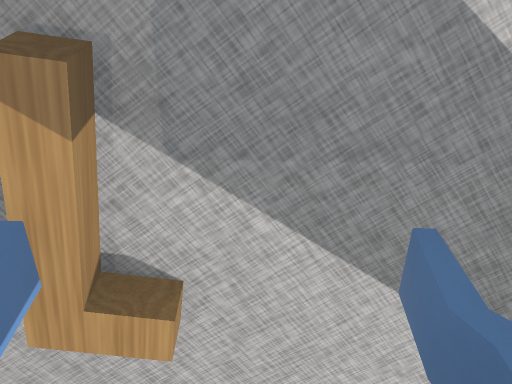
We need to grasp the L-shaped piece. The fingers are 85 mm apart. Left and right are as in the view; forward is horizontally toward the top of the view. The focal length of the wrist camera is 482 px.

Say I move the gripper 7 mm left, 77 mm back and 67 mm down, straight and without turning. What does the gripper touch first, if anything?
The L-shaped piece

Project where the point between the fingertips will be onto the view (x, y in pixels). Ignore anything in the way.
(221, 299)

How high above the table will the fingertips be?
17 mm
